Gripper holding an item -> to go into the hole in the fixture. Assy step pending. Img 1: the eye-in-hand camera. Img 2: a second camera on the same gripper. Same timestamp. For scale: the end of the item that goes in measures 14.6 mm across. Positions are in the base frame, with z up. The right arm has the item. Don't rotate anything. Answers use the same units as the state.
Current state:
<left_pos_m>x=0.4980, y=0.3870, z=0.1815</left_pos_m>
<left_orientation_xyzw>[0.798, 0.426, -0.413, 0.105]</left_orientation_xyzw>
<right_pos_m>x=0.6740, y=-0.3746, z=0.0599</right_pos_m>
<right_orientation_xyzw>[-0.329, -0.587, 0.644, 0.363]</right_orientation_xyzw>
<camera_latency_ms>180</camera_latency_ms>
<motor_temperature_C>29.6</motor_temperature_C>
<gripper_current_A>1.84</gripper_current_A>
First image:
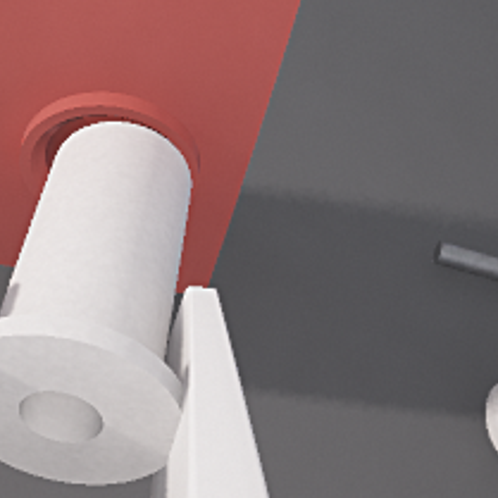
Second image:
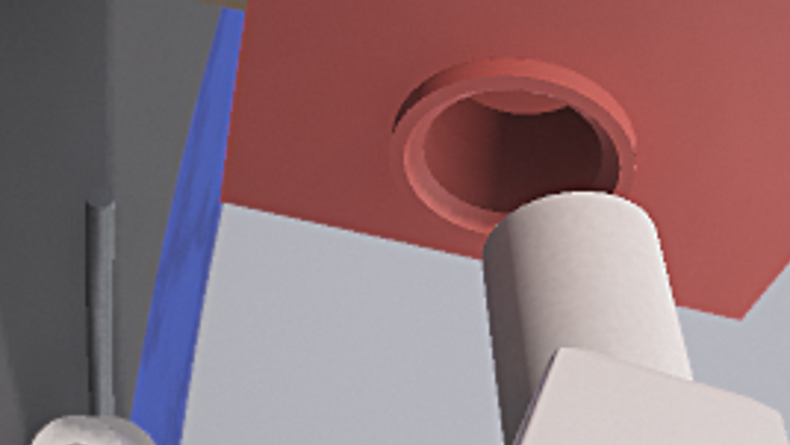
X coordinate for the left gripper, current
0.4980

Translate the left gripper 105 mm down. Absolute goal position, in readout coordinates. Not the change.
x=0.4980, y=0.3870, z=0.0765
